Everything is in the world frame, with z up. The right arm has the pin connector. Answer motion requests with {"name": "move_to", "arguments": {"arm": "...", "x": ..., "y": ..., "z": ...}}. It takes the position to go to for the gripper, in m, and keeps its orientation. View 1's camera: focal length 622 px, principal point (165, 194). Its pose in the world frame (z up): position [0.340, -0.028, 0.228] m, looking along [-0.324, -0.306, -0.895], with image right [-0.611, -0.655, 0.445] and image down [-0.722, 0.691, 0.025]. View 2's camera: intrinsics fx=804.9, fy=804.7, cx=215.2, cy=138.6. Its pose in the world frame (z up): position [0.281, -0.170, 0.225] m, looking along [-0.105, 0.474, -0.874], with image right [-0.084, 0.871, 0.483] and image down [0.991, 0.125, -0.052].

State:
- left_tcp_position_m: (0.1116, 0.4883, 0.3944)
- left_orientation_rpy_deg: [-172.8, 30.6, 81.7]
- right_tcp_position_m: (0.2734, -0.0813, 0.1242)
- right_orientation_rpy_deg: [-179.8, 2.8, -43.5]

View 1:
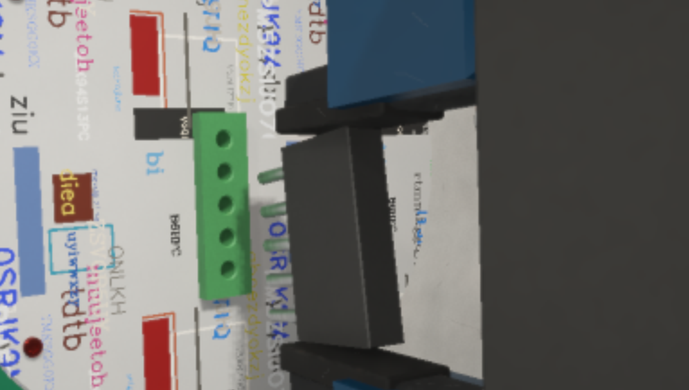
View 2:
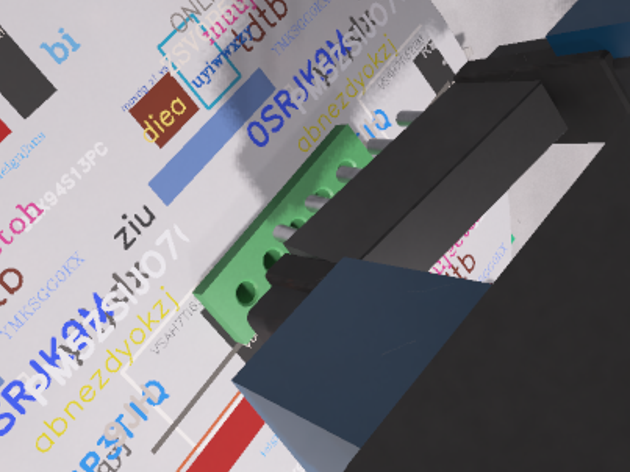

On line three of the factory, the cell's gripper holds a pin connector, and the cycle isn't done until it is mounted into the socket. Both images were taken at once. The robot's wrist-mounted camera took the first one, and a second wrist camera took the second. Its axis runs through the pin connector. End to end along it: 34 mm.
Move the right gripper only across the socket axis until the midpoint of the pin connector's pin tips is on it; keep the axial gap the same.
{"name": "move_to", "arguments": {"arm": "right", "x": 0.2840, "y": -0.0835, "z": 0.1242}}
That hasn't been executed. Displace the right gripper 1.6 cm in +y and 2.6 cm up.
{"name": "move_to", "arguments": {"arm": "right", "x": 0.2734, "y": -0.0653, "z": 0.1502}}
